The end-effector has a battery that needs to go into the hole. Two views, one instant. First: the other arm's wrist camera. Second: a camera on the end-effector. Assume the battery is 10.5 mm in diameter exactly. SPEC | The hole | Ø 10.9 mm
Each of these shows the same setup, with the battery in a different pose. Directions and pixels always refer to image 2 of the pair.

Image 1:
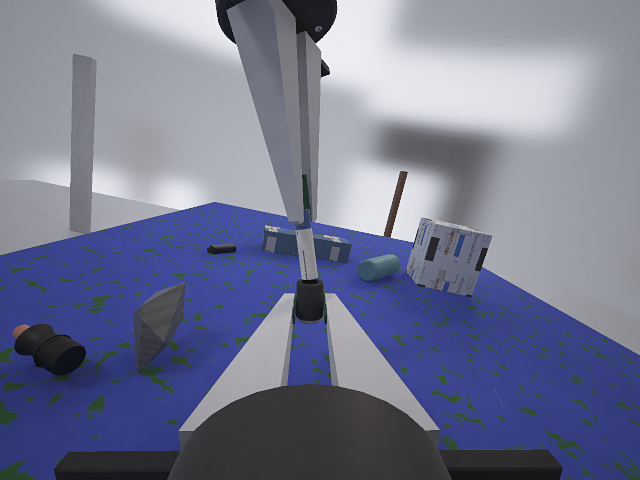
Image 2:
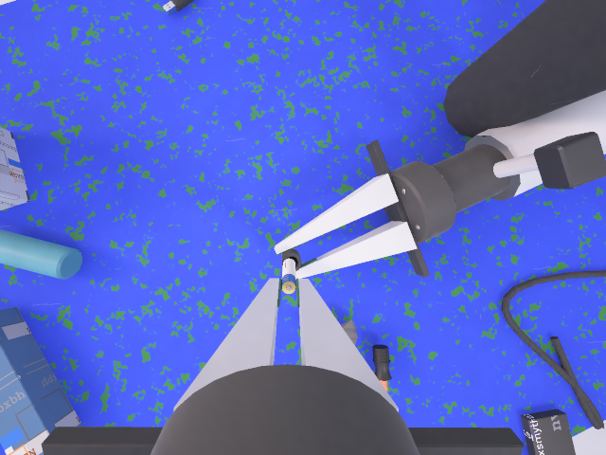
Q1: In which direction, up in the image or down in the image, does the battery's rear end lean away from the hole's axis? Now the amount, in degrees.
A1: 9 deg down

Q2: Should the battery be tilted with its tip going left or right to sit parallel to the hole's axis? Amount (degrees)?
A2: 2 deg left

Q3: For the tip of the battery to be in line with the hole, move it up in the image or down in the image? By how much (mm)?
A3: 1.0 mm up

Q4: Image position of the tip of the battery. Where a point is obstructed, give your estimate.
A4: [289, 264]

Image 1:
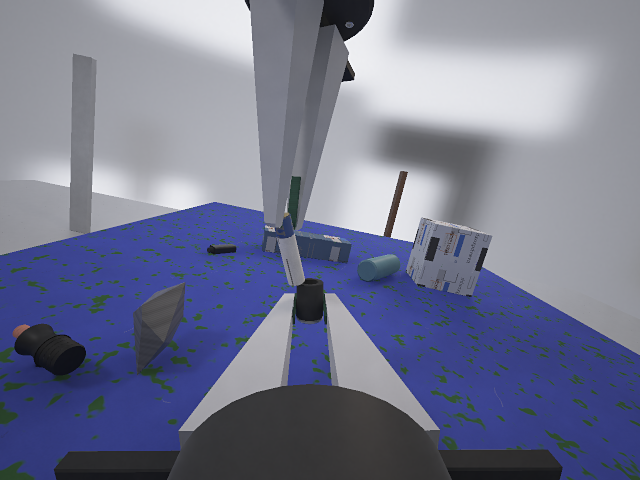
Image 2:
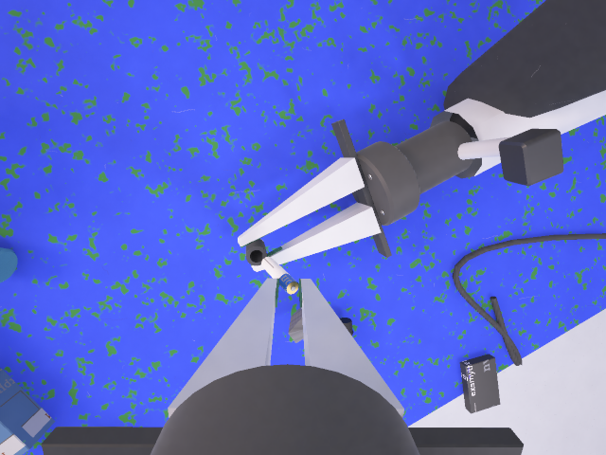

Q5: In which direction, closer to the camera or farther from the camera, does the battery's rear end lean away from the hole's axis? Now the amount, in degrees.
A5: 6 deg farther

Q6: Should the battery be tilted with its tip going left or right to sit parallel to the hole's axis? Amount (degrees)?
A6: 18 deg right

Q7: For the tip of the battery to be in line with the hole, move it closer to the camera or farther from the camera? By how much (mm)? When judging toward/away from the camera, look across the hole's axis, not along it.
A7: 6.2 mm closer

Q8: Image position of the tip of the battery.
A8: [267, 262]

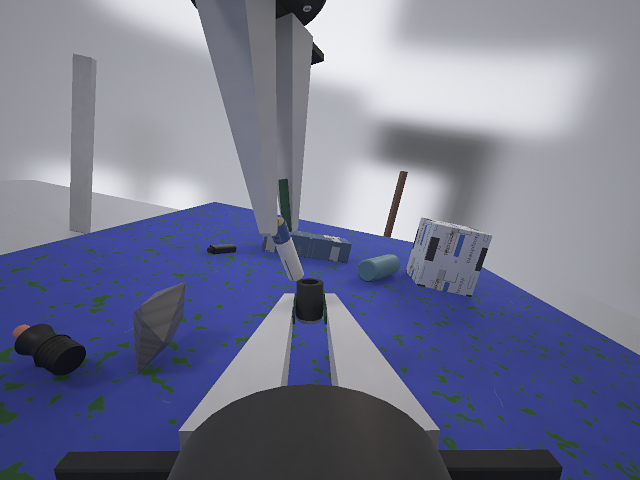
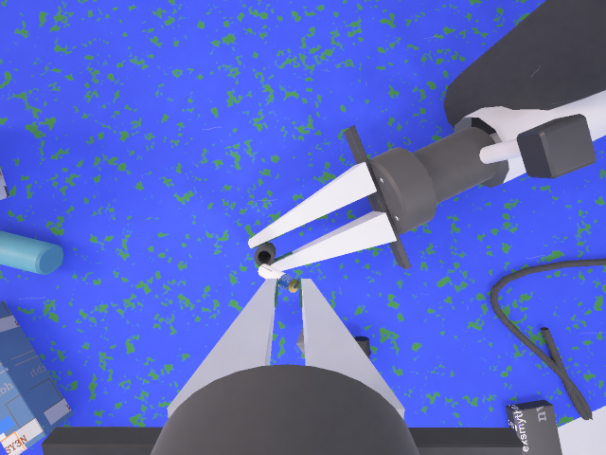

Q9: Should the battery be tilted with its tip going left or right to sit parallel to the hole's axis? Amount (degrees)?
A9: 32 deg right

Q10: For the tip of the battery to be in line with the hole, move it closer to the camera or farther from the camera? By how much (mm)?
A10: 9.7 mm closer

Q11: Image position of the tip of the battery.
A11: [263, 270]

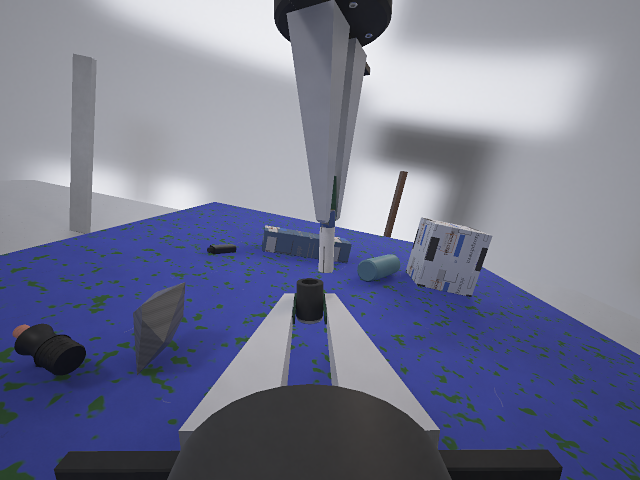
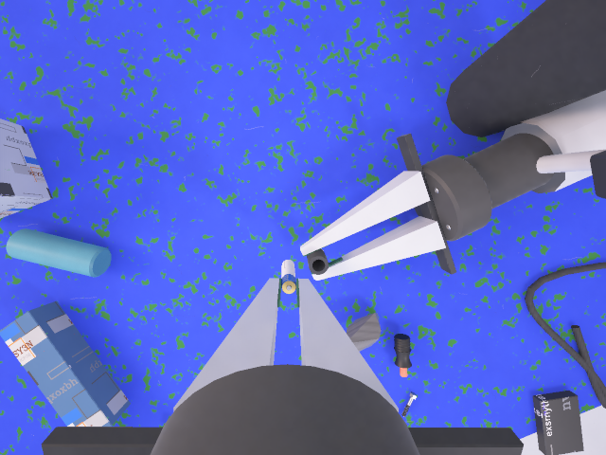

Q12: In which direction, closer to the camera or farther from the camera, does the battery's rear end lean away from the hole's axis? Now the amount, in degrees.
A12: 1 deg closer

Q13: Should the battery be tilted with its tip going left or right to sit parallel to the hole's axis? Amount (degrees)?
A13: 1 deg right

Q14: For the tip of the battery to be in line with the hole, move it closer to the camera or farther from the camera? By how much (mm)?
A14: 4.1 mm farther

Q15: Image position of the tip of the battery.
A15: [288, 265]
